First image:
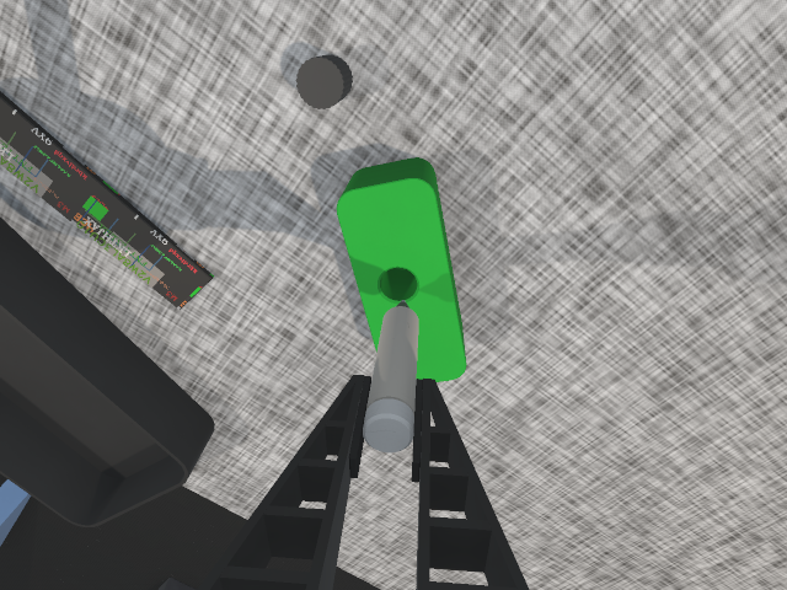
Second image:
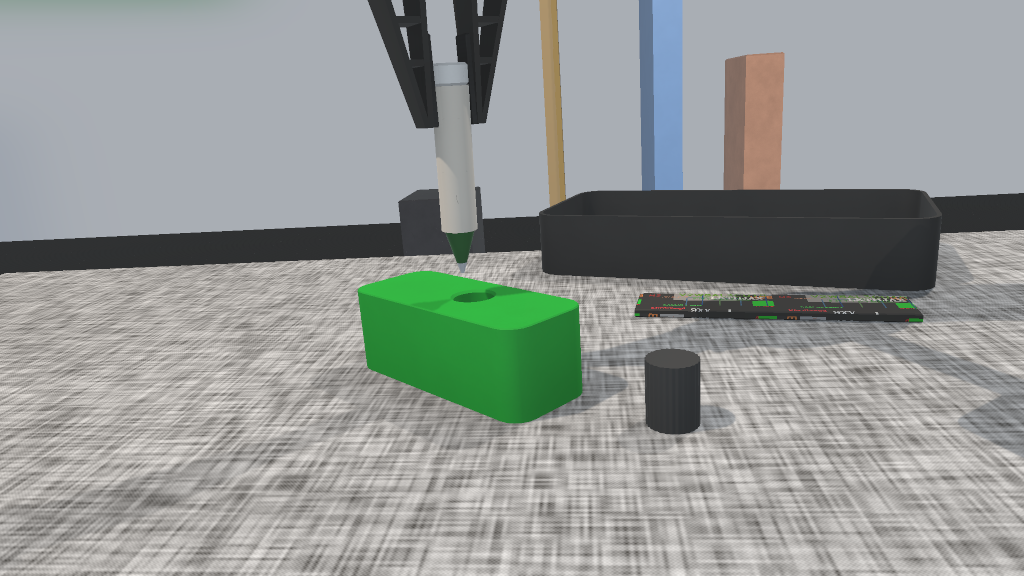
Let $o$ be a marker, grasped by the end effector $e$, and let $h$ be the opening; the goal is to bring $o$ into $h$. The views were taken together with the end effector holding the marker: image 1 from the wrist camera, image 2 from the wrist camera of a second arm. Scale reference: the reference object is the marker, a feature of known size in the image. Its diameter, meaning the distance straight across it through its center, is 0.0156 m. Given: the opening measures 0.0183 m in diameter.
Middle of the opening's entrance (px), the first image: [398, 285]
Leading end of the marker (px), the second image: [462, 272]
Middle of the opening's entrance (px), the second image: [473, 295]
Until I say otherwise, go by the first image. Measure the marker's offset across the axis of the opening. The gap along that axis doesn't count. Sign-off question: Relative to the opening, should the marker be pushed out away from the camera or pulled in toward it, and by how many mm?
In toward the camera, 2.3 mm
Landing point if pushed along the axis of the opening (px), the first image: [404, 290]
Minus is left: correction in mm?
-3.2 mm
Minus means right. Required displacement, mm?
3.2 mm
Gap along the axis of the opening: 10.7 mm
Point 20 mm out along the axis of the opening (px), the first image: [395, 306]
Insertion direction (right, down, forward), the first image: [0.07, -0.48, 0.87]
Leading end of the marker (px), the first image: [403, 301]
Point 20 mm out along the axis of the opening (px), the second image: [469, 251]
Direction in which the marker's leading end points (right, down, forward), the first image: [0.07, -0.45, 0.89]
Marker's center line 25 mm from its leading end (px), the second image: [458, 217]
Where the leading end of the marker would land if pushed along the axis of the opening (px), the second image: [464, 295]
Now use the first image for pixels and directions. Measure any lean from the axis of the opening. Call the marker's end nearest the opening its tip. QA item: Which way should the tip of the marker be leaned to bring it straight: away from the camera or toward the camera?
The tip should be leaned 2.1° toward the camera.
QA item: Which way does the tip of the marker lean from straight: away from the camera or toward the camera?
The tip leans 2.1° away from the camera.
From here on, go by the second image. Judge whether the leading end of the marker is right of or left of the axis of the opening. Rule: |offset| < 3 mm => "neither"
Left
